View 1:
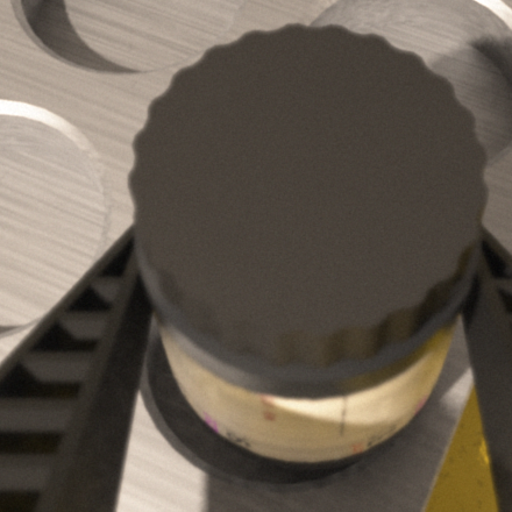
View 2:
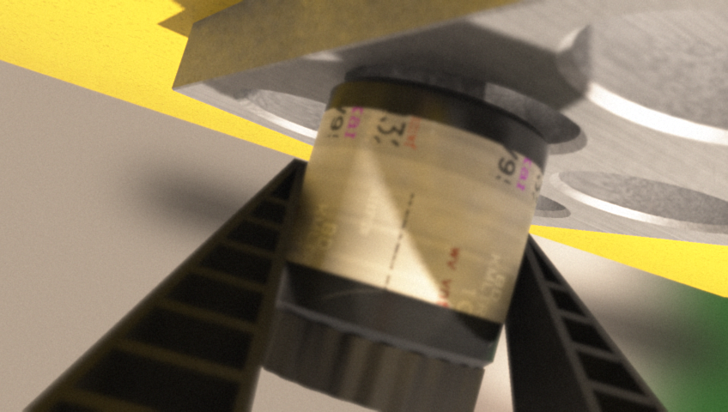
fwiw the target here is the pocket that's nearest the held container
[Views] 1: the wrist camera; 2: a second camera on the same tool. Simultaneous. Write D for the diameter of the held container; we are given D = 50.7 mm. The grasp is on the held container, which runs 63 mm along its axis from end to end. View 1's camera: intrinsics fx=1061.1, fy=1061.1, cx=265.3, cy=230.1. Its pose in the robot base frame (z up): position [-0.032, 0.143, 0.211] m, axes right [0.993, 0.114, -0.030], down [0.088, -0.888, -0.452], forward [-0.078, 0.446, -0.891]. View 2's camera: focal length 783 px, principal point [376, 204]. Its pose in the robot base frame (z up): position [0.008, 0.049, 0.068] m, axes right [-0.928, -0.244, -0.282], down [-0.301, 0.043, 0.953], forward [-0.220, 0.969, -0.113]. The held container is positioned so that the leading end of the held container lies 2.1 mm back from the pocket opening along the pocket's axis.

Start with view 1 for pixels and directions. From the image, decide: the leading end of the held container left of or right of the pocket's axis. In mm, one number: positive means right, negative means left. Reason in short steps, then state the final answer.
Leading end at [305, 337], pocket at [281, 344]
Gap along the axis ≈ 2.1 mm
Pushed straight in, it lands at [305, 341]
Its miss has a component of 24.2 px right
Scale that way ≈ 5.32 px/mm
Offset = 24.2 / 5.32 = 4.5 mm
Answer: 4.5
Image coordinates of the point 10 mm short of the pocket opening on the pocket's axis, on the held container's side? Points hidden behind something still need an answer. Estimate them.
[280, 324]
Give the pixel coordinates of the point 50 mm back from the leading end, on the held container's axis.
[306, 212]
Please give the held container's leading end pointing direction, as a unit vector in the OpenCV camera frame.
[0.03, 0.45, 0.89]
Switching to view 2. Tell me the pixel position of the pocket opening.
[463, 114]
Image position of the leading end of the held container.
[441, 116]
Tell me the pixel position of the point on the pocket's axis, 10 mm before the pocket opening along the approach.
[451, 156]
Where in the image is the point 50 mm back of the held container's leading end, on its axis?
[378, 333]
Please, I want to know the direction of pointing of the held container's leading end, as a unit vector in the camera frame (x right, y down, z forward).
[0.28, -0.95, 0.11]
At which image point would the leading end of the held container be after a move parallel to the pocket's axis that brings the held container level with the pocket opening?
[443, 108]
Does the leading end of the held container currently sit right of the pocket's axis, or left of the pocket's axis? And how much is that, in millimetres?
left, 4.5 mm
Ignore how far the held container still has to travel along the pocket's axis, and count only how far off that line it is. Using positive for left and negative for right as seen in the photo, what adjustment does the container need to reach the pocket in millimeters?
-4.5 mm
